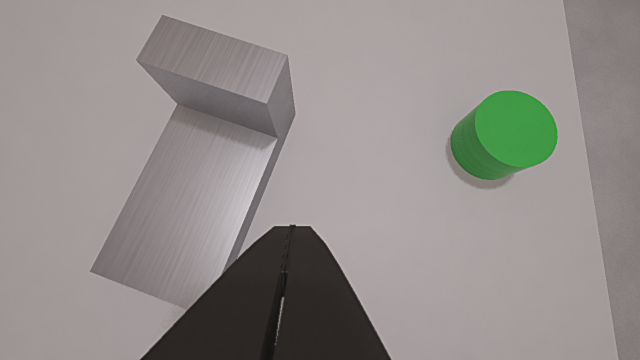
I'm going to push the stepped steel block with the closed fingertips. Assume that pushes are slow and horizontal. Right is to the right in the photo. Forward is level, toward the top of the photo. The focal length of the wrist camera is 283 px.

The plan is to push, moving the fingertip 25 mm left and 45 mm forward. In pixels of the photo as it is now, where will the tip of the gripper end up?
(245, 145)

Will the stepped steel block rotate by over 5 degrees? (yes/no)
yes

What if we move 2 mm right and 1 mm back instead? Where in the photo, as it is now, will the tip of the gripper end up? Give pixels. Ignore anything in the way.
(297, 236)

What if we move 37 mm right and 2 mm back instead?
(369, 239)

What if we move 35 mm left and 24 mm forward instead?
(223, 186)
